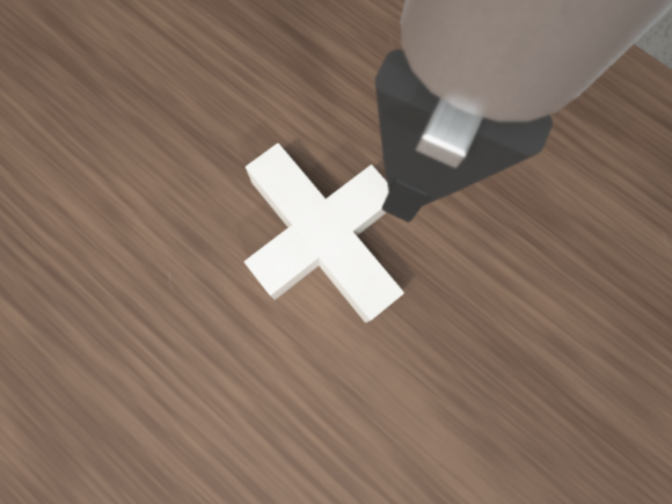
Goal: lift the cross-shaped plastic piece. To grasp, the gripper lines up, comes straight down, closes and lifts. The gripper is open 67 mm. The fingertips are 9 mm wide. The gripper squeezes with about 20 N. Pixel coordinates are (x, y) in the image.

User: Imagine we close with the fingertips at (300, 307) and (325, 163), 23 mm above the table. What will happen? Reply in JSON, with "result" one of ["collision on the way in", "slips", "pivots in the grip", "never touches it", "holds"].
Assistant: {"result": "never touches it"}
